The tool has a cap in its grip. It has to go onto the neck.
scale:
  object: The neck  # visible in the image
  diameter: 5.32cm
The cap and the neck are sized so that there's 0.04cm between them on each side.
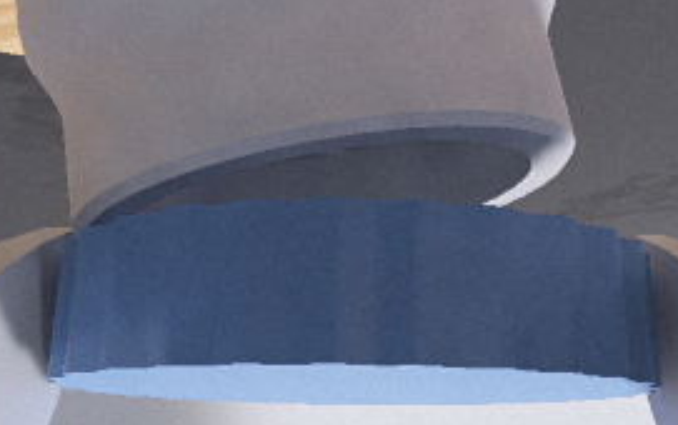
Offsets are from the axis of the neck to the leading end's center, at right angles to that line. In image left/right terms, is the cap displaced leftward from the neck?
No
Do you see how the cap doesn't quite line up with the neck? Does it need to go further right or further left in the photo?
It needs to go further left.
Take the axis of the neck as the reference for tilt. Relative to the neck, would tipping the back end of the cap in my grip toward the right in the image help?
Yes
